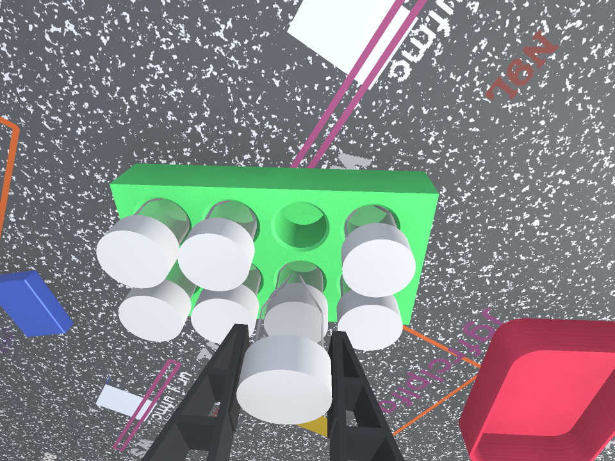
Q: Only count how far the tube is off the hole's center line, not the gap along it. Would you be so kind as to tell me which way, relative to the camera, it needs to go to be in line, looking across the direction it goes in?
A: Toward the camera
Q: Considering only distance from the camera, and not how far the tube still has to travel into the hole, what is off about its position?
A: It is too far from the camera
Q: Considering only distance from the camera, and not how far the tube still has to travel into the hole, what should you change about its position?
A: Move it closer to the camera
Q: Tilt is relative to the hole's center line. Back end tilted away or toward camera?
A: away
